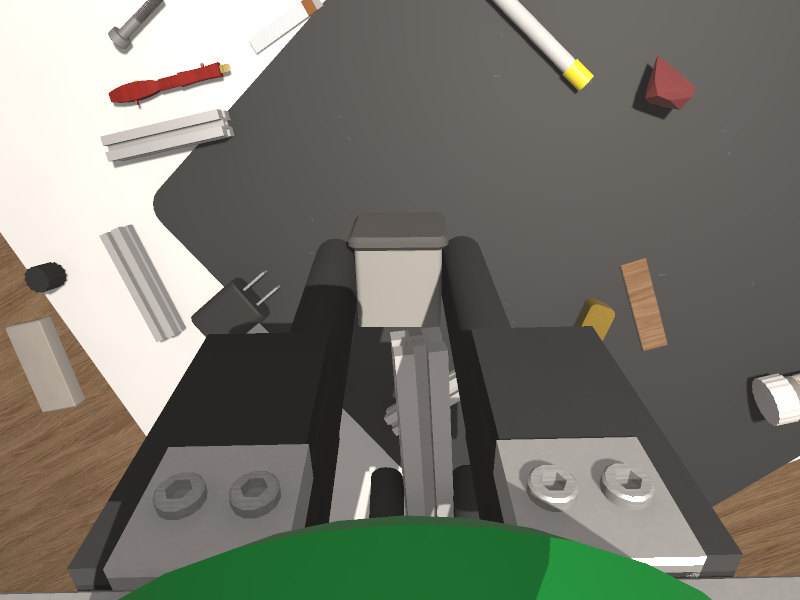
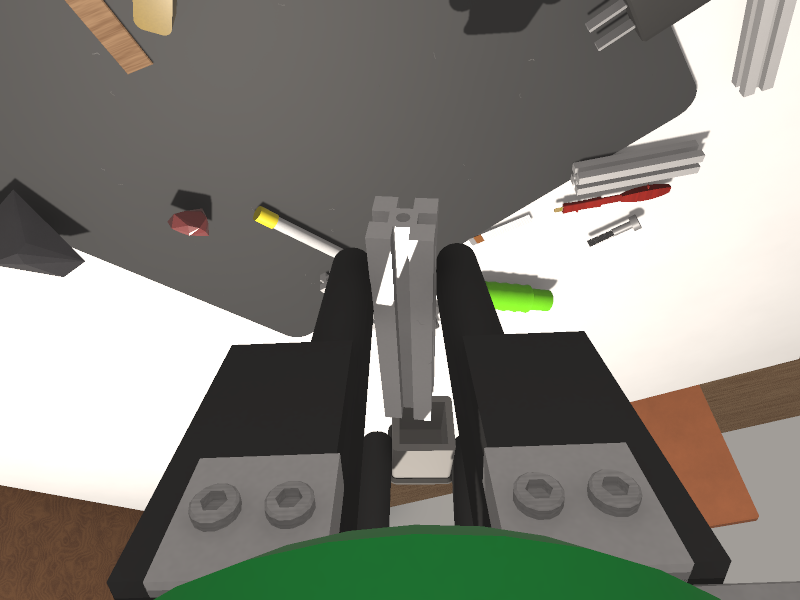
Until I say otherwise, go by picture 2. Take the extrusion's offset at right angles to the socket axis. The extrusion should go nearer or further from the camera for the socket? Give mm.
Nearer, 2 mm.

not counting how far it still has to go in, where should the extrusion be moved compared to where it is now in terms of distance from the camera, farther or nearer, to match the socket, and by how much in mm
nearer, 2 mm

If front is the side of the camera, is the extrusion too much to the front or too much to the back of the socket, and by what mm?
Too much to the back, 2 mm.

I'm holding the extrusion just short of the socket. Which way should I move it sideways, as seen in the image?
Right.

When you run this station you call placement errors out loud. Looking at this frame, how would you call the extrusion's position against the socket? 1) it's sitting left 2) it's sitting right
1

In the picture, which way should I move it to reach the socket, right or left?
right

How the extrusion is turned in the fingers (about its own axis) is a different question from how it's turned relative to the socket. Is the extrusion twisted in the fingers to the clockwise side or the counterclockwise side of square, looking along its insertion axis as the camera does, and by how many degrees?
the clockwise side, 8 degrees

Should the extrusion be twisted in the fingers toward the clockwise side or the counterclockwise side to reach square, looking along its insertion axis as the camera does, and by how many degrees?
the counterclockwise side, 8 degrees

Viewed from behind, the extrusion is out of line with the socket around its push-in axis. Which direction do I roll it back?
Counterclockwise

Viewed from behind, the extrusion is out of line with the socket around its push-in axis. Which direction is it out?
Clockwise

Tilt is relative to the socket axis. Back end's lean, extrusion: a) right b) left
b
